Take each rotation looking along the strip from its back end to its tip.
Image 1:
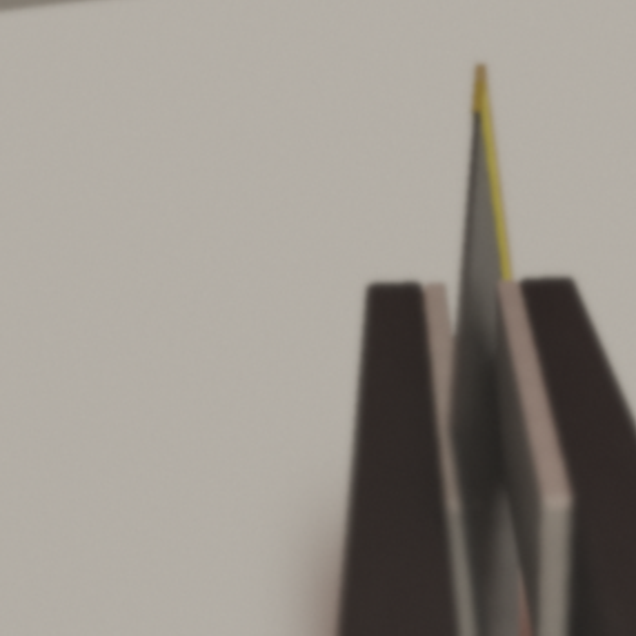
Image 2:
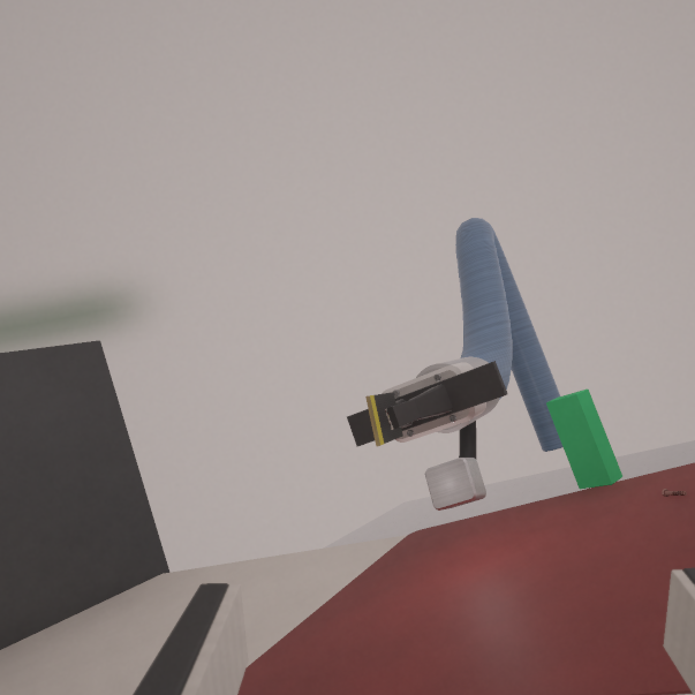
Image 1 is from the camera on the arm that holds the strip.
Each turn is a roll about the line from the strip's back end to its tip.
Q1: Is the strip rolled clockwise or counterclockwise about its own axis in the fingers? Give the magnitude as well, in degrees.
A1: Counterclockwise, 7 degrees
